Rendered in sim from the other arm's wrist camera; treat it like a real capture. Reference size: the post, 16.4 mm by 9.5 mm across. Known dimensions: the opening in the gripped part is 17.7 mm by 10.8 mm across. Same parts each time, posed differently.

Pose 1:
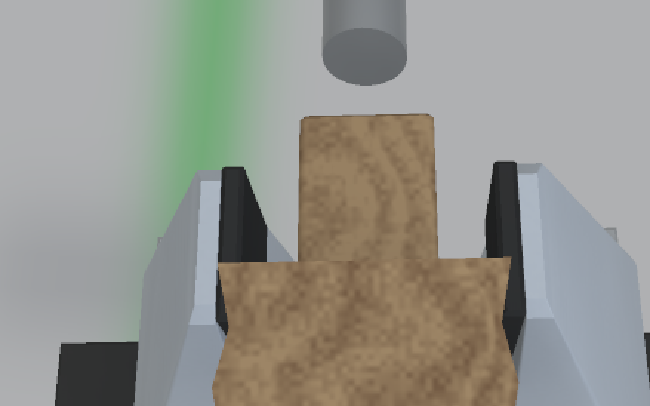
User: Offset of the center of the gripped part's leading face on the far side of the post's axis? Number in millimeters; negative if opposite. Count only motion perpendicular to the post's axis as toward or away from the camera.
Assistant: -0.2

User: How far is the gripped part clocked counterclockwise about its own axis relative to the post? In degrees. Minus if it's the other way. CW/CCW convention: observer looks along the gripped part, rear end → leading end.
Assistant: 0

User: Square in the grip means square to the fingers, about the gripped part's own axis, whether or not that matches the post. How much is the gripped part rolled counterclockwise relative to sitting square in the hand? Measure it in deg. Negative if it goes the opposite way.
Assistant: 0

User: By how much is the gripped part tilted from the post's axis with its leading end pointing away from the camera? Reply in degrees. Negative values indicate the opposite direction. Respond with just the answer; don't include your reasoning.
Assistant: 0
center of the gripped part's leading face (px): (370, 147)
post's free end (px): (364, 58)
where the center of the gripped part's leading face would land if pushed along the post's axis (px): (369, 57)

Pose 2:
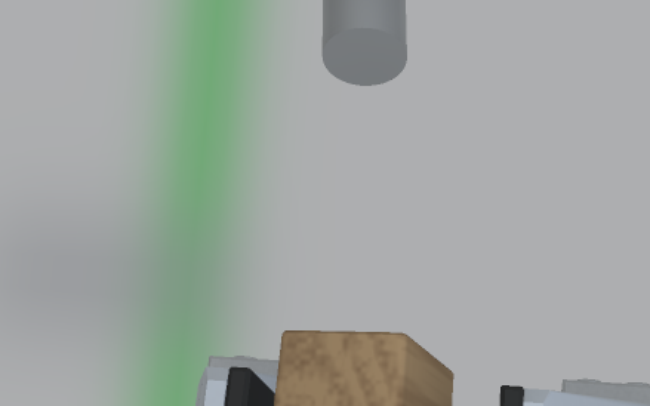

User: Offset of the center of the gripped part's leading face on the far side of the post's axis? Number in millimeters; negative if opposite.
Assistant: +10.4

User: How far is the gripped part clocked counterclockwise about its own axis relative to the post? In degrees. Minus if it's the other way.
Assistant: +15

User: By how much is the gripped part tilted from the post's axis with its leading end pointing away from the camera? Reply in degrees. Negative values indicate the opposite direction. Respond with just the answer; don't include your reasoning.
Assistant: 0
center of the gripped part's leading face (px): (371, 351)
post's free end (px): (364, 58)
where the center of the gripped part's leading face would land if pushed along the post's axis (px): (369, 92)
